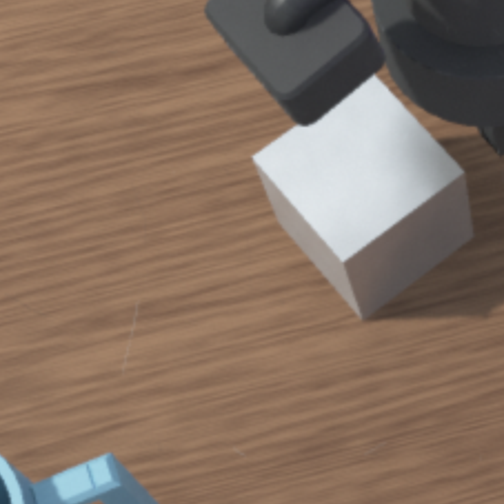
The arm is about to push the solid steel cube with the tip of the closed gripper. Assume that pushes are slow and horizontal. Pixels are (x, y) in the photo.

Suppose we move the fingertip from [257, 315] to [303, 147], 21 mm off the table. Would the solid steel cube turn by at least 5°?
Yes
